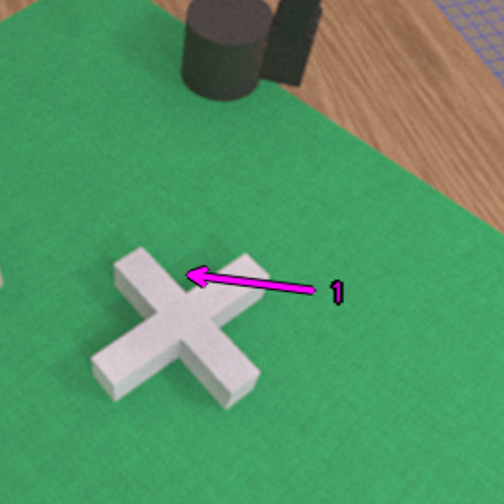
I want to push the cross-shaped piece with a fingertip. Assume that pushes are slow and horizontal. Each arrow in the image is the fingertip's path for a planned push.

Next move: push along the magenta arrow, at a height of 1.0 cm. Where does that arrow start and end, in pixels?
From [311, 290] to [190, 274]

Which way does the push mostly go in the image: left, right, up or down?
left

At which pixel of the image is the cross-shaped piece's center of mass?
[182, 325]

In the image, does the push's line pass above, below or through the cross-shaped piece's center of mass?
Above it

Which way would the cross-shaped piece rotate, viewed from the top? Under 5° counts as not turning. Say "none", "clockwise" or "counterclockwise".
counterclockwise
